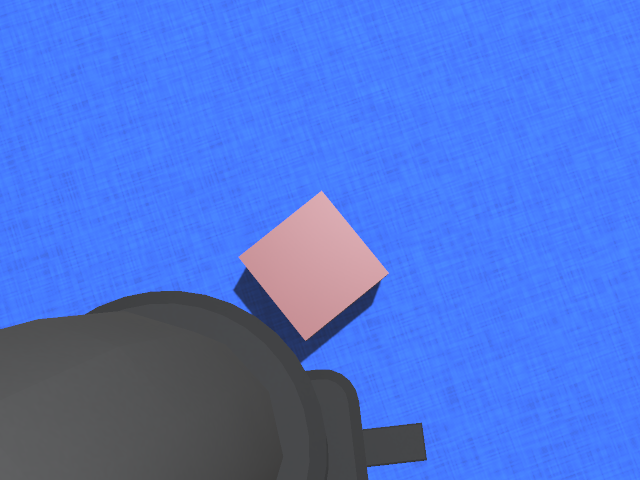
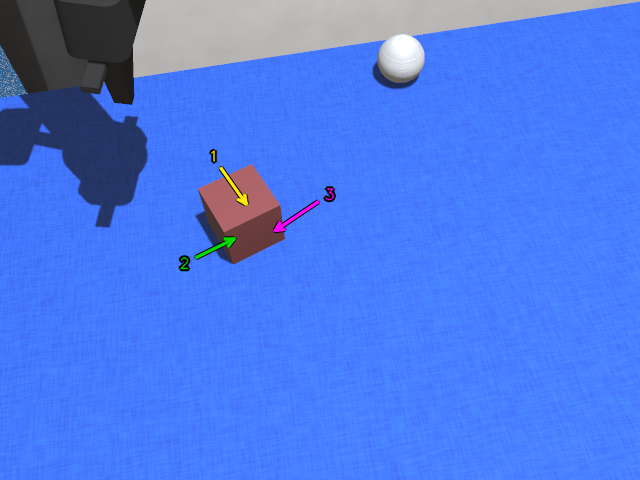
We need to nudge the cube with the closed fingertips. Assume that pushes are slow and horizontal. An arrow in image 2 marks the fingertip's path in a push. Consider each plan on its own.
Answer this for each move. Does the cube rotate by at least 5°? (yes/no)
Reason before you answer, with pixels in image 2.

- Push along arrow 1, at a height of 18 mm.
Center of mass: [242, 214]
Path: [221, 168] to [246, 203]
Looking along the push, its line passes 9 mm left of the center of mass.
Pushing on the left turns it clockwise.
Answer: yes

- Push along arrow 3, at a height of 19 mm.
Center of mass: [242, 214]
Path: [317, 201] to [275, 230]
Looking along the push, its line passes 27 mm left of the center of mass.
Pushing on the left turns it clockwise.
Answer: yes
